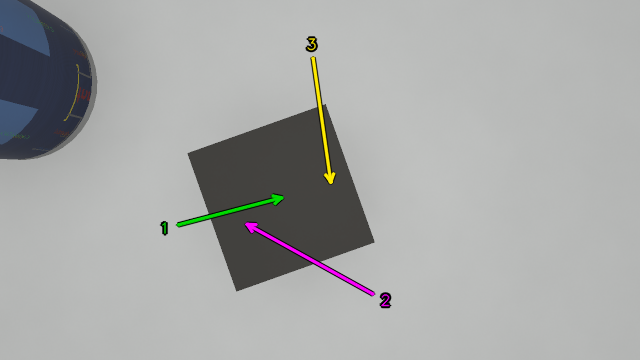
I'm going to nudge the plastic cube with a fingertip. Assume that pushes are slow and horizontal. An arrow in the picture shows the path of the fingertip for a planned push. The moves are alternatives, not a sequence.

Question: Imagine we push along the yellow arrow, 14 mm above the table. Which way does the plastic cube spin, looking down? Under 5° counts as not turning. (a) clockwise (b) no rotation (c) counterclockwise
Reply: a

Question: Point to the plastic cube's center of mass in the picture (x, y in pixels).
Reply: (286, 195)

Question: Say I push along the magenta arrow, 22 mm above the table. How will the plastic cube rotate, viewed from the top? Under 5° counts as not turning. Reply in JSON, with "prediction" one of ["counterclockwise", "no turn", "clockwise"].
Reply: {"prediction": "clockwise"}
